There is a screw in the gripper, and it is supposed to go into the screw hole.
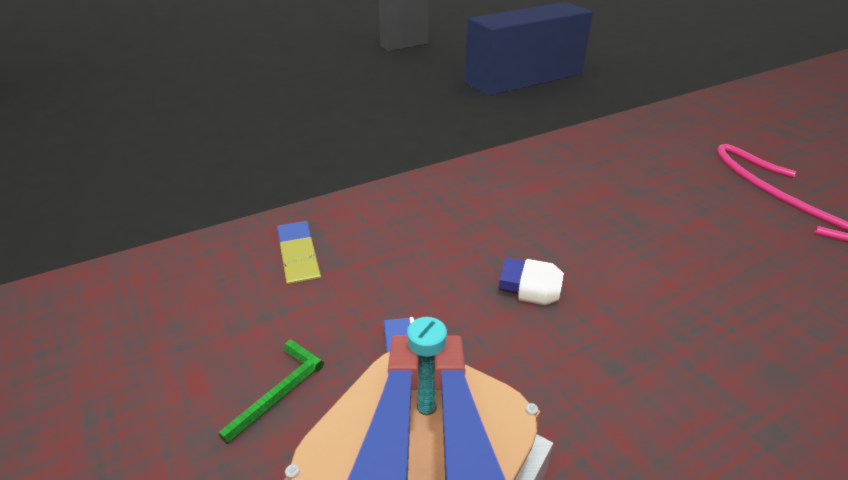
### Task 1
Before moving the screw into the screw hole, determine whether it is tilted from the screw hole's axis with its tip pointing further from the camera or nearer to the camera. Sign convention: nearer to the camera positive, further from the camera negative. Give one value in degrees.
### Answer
0
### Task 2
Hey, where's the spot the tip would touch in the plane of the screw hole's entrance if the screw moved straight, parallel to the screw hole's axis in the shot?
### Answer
[426, 406]
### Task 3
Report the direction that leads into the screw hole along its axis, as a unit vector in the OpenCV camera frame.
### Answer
[0.00, 0.80, 0.60]
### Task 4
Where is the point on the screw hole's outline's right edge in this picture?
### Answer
[436, 406]
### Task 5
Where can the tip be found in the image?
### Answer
[426, 406]
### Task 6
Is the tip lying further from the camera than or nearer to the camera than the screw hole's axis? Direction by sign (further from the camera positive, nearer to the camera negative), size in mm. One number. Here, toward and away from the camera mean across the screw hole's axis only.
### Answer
+0.1
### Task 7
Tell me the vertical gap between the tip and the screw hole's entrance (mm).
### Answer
0.2 mm
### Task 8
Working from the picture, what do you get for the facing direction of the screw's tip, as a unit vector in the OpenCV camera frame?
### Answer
[0.00, 0.80, 0.60]
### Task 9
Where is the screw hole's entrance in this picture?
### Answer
[426, 406]
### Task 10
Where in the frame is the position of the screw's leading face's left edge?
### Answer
[417, 406]
